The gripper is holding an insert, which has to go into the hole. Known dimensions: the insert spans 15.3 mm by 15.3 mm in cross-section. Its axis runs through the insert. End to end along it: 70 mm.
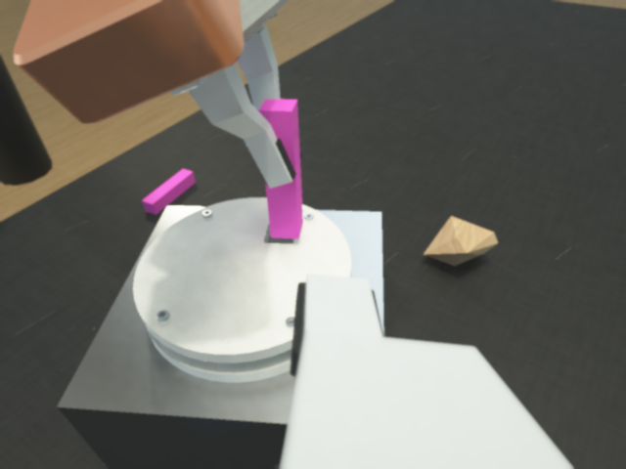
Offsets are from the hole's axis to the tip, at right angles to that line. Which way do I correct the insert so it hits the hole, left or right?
left

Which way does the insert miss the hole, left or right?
right

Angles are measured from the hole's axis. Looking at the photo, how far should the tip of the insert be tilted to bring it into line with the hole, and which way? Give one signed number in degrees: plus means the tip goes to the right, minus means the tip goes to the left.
2°

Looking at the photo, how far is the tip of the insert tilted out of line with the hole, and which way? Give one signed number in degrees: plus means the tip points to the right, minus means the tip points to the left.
-2°

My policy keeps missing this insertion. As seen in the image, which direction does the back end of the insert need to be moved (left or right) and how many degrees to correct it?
Left, 2 degrees

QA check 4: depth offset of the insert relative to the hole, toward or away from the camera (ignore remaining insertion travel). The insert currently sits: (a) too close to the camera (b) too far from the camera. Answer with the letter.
a

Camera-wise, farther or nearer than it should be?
Nearer

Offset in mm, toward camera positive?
2.7 mm

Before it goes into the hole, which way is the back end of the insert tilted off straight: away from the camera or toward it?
The back end is tilted 6° away from the camera.
